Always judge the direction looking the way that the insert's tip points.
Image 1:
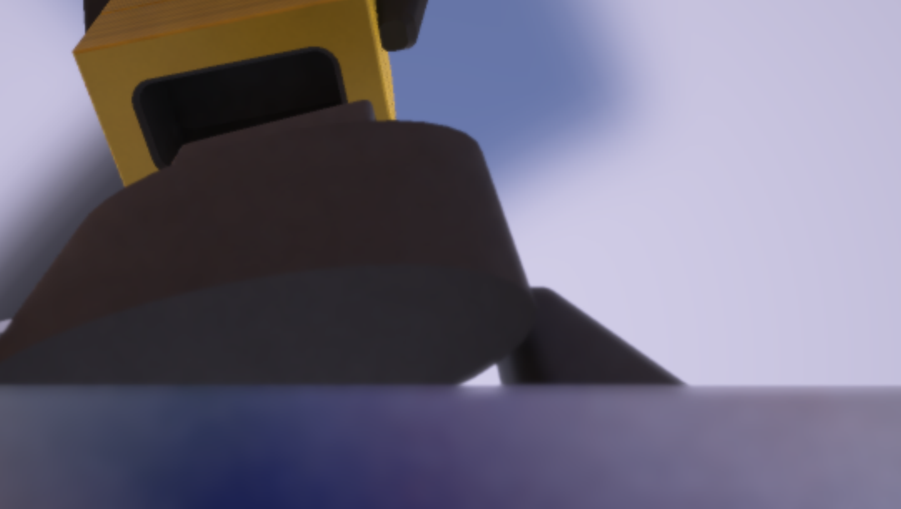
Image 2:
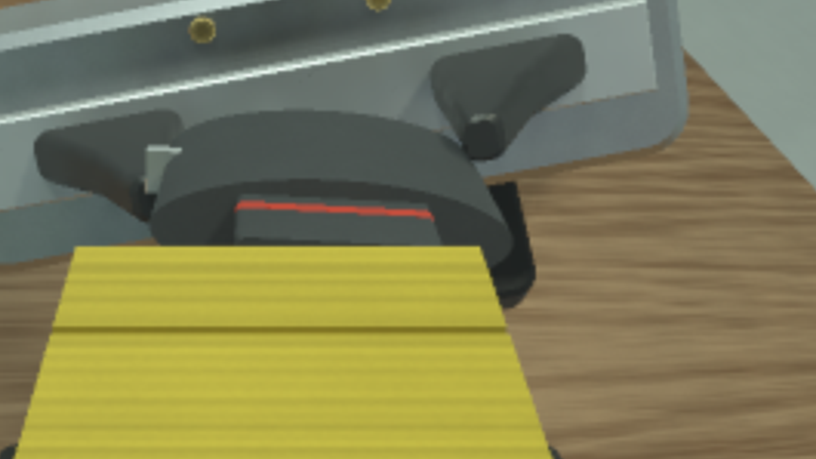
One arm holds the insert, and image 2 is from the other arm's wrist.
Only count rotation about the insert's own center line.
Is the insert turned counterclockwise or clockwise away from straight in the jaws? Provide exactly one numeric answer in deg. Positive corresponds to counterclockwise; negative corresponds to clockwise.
14
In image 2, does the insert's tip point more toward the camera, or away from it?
Toward
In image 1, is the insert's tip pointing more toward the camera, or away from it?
Away
